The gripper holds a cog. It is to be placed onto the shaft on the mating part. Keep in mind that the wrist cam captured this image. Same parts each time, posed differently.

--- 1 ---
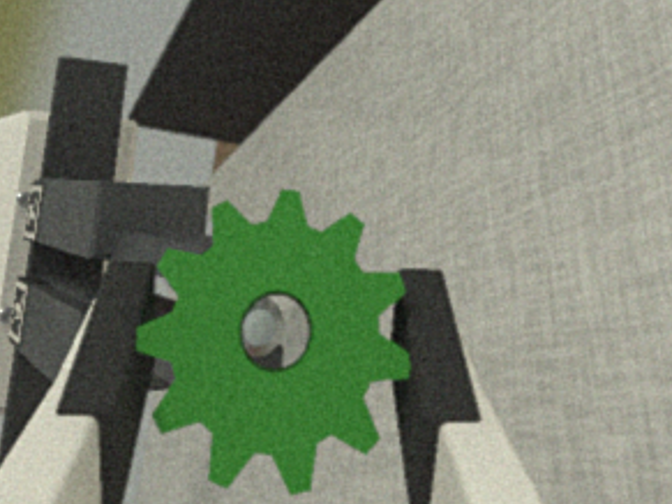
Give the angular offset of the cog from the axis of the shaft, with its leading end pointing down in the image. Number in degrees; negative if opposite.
+9
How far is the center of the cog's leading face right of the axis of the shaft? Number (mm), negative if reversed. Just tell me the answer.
+1.5
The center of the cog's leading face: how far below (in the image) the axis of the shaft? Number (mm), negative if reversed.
-0.3
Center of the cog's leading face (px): [275, 331]
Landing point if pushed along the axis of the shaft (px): [268, 325]
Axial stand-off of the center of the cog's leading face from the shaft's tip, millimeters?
Hard to tell when looking along the axis: roughly 0 to 13 mm. A look from the side would help.

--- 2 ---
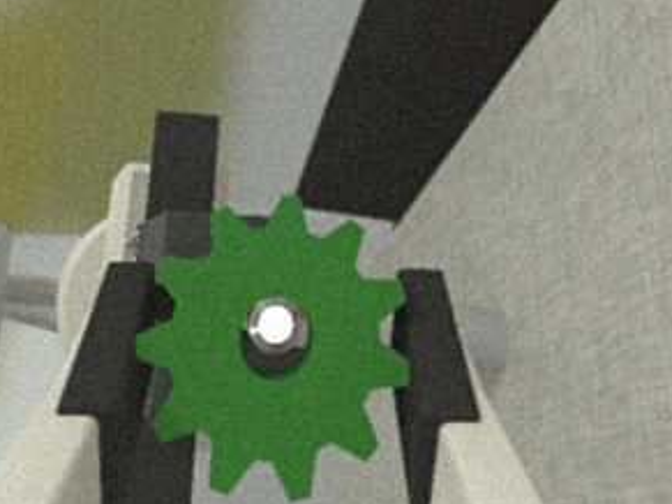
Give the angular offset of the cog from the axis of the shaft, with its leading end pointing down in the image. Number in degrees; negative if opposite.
0
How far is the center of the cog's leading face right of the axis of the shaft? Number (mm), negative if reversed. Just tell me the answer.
-0.1
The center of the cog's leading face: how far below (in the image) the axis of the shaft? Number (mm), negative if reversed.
+0.4
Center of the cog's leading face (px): [275, 331]
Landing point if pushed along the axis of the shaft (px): [275, 327]
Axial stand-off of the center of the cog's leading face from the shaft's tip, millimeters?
Hard to tell when looking along the axis: roughly 3 to 19 mm. A look from the side would help.

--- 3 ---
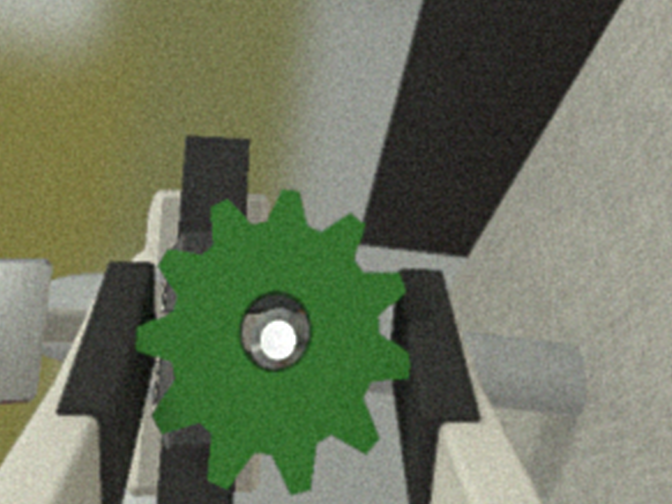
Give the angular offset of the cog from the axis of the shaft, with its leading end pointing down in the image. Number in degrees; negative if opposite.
+1
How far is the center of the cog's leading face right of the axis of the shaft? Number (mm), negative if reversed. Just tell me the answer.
0.0
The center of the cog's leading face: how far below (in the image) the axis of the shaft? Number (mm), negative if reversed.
-1.4
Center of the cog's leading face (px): [275, 331]
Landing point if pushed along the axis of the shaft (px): [277, 330]
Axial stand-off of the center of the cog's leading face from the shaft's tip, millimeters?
Hard to tell when looking along the axis: roughly 0 to 11 mm. A look from the side would help.

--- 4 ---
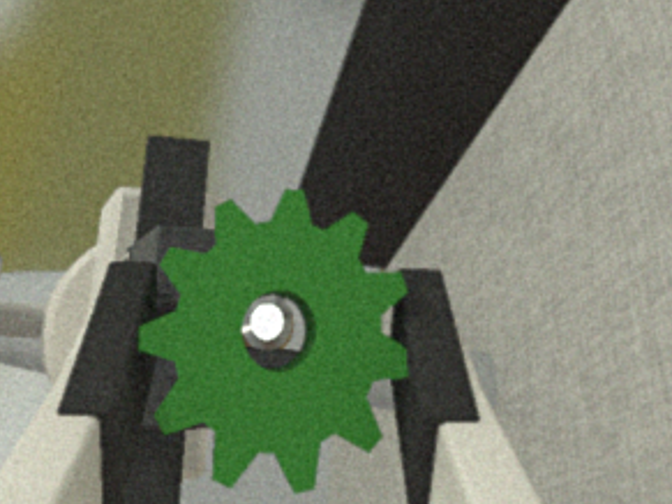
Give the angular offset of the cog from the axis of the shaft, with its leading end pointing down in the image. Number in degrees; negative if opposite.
0
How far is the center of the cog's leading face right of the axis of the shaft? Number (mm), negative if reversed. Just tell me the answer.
+0.7
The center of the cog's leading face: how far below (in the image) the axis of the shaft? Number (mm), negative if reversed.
+1.7
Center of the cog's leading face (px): [271, 331]
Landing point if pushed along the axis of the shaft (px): [270, 331]
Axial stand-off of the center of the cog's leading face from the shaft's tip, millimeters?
Hard to tell when looking along the axis: roughly 8 to 26 mm. A look from the side would help.

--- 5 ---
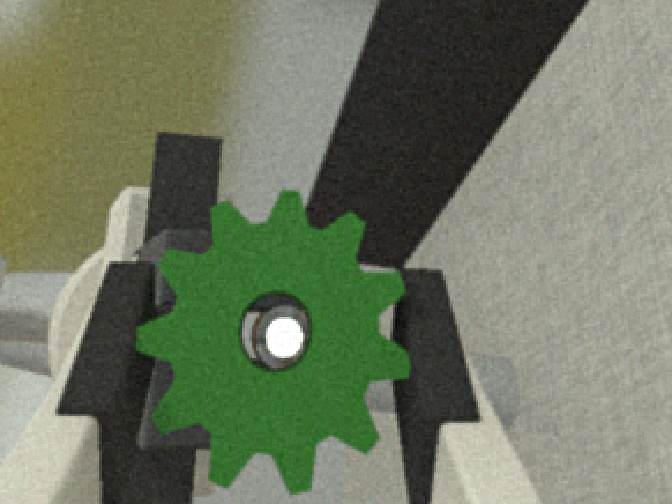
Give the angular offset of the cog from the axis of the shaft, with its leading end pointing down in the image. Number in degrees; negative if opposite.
0
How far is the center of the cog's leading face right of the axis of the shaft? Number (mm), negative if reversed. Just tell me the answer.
-1.5
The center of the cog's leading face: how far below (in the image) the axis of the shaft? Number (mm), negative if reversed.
-0.9
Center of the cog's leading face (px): [275, 331]
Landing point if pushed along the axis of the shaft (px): [275, 331]
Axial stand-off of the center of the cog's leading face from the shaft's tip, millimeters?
Hard to tell when looking along the axis: roughly 0 to 9 mm. A look from the side would help.

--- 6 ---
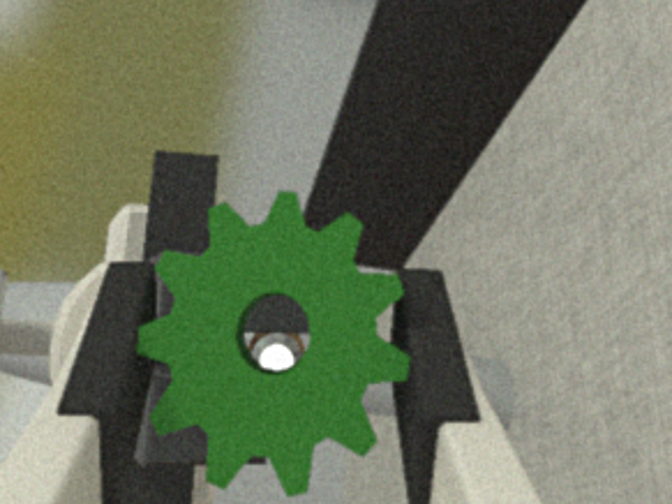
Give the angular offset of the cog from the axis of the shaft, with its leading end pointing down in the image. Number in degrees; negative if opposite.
-1
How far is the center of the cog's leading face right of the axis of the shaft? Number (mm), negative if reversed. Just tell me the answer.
+0.1
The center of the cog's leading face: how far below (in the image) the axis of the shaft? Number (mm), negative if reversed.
-5.2
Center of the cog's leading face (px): [277, 331]
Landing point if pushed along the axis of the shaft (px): [277, 331]
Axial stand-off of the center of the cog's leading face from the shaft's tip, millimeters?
Hard to tell when looking along the axis: roughly 3 to 19 mm. A look from the side would help.

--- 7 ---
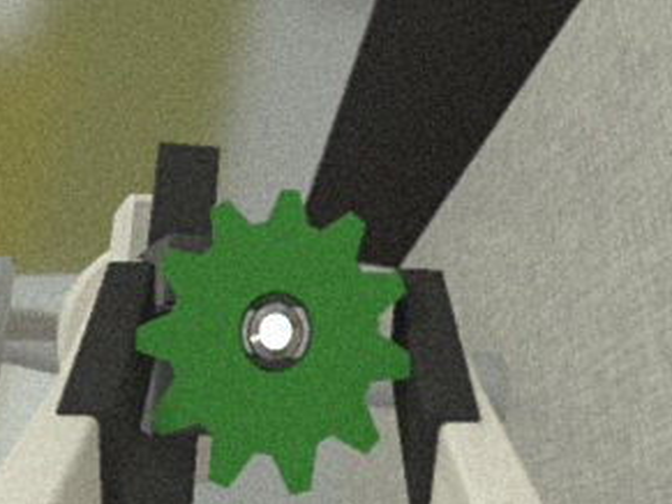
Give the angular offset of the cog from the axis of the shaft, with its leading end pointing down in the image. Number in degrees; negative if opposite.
0
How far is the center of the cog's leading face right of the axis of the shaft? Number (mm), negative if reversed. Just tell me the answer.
0.0
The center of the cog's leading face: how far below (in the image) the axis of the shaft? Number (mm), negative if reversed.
0.0
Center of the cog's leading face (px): [275, 331]
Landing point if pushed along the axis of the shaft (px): [275, 331]
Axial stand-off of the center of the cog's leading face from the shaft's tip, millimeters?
Hard to tell when looking along the axis: roughly 12 to 29 mm. A look from the side would help.

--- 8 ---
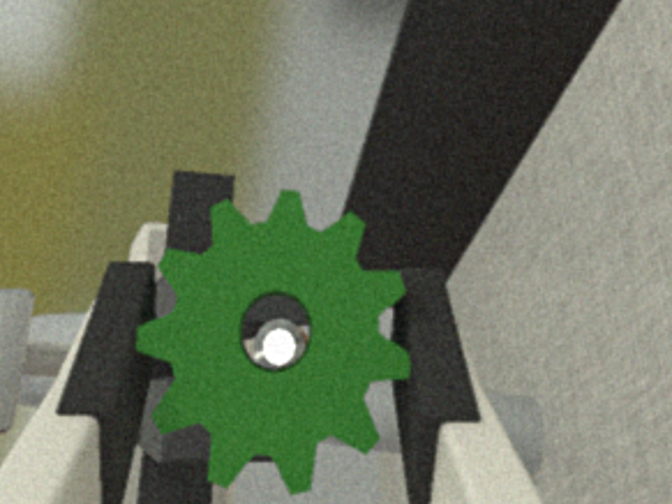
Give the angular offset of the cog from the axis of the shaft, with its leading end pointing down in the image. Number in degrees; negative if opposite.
-3
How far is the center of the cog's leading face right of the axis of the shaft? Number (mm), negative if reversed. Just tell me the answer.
+0.1
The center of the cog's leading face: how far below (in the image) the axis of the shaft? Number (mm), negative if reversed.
-1.4
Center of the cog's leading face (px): [275, 331]
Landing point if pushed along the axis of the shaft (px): [279, 338]
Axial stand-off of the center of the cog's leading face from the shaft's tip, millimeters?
Hard to tell when looking along the axis: roughly 12 to 30 mm. A look from the side would help.
